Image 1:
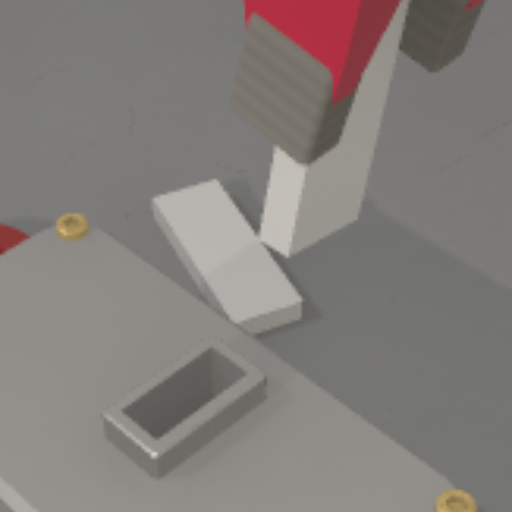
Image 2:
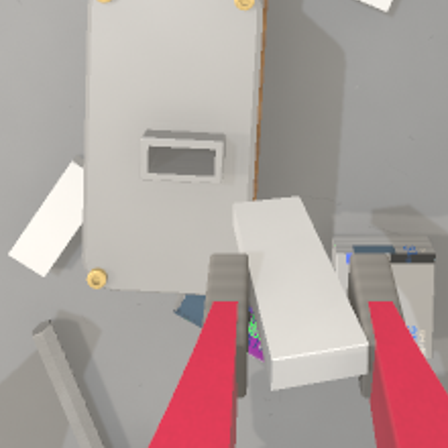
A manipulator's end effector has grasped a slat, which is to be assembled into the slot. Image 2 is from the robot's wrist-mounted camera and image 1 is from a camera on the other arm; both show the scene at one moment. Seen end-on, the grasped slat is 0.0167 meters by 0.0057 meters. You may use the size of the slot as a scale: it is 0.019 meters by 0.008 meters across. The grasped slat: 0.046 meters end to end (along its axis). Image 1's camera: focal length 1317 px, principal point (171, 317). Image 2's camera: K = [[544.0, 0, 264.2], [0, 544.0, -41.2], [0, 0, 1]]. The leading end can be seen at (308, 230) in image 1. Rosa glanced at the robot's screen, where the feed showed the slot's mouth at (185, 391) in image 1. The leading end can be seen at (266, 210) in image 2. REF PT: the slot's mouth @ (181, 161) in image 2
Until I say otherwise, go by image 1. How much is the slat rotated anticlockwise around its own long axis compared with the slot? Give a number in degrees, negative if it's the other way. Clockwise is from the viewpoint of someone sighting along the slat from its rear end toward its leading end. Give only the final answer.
3
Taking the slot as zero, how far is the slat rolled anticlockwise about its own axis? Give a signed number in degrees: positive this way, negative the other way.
3
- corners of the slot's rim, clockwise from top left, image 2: (148, 145), (215, 149), (214, 176), (147, 173)
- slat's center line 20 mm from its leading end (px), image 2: (284, 262)
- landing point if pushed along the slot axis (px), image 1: (304, 319)
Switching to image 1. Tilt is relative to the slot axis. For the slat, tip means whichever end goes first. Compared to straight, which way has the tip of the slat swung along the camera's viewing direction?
Toward the camera
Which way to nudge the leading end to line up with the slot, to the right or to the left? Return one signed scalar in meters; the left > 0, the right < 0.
0.0184
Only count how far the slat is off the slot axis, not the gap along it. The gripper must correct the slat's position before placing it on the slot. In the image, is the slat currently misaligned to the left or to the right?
To the right
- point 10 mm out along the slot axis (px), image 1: (183, 346)
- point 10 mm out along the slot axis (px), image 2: (175, 179)
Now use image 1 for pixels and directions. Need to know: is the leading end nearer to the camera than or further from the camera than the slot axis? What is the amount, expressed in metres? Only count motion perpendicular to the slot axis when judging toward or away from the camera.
0.0157 m further
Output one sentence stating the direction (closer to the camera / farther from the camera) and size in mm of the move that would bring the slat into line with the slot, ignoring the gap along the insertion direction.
Move it 15.7 mm closer to the camera.
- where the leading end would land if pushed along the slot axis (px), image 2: (266, 172)
